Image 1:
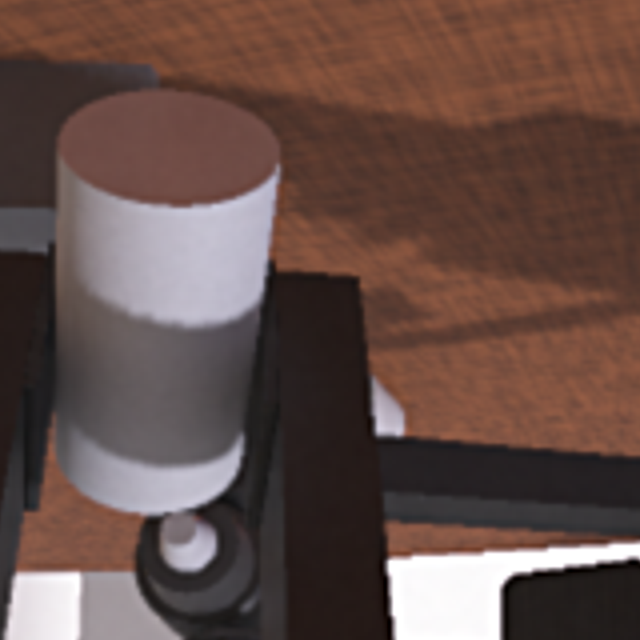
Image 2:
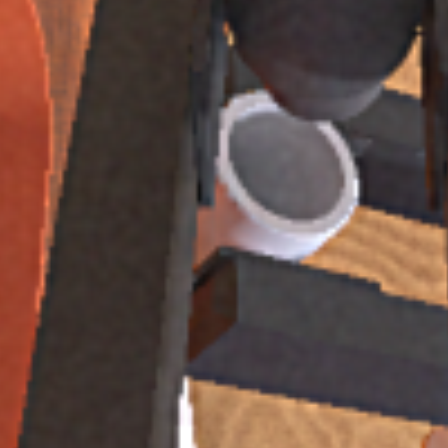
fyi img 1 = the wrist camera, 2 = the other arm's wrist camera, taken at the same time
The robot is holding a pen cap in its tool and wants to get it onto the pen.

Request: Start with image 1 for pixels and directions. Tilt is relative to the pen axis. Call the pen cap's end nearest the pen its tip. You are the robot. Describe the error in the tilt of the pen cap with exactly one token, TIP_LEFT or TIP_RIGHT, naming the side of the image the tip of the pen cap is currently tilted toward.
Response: TIP_LEFT

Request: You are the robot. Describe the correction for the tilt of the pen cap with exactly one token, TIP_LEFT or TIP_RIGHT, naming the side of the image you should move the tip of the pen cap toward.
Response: TIP_RIGHT

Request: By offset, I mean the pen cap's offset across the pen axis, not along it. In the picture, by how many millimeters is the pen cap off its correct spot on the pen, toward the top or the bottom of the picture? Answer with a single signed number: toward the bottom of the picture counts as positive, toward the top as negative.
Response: -3.5 mm

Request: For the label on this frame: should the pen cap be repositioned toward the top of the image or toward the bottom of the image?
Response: Bottom

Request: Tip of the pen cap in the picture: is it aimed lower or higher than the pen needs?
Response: lower

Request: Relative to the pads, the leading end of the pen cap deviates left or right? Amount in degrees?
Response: 0°
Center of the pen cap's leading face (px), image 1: (147, 447)
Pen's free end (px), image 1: (178, 529)
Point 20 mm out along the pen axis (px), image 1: (144, 477)
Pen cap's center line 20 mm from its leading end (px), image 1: (160, 268)
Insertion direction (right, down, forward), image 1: [0.14, 0.33, 0.93]
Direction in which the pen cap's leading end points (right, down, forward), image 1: [-0.07, 0.76, 0.65]
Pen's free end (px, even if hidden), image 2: (322, 94)
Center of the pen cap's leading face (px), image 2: (287, 162)
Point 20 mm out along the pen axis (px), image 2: (321, 173)
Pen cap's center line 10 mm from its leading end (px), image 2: (240, 207)
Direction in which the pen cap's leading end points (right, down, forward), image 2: [0.51, -0.54, -0.67]
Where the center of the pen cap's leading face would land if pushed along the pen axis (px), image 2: (283, 91)
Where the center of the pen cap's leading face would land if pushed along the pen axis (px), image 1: (177, 496)

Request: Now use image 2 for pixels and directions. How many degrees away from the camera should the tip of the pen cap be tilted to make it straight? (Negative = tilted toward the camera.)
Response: -12°

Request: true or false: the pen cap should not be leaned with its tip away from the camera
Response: true

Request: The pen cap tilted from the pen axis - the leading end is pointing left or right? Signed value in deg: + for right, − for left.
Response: +30

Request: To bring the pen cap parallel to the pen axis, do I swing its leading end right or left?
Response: Left
